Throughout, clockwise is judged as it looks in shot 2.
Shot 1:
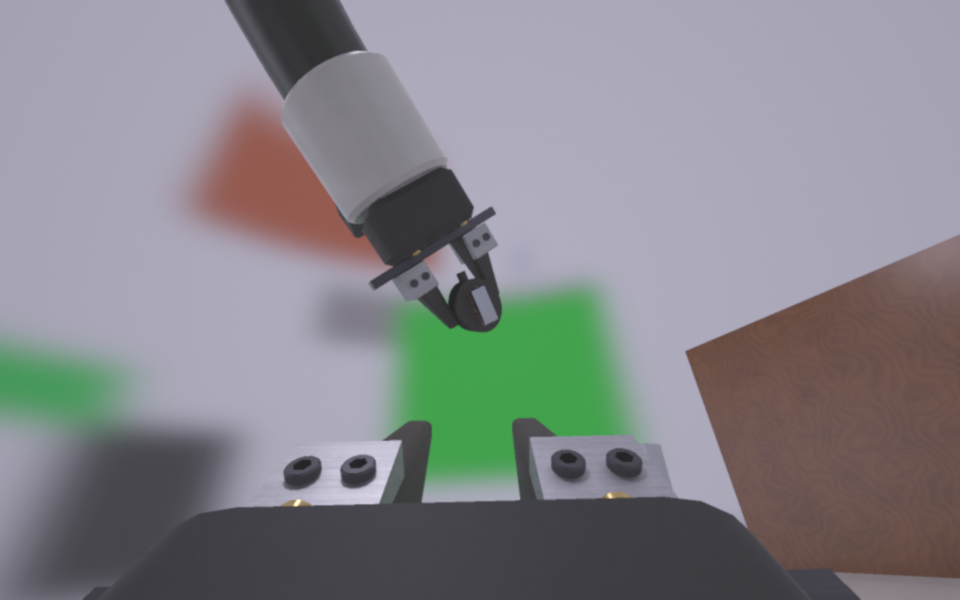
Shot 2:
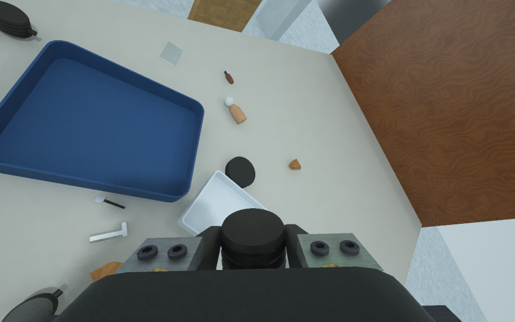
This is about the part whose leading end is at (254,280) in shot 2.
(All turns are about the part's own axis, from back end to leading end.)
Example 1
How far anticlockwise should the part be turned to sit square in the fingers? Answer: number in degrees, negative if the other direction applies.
-9
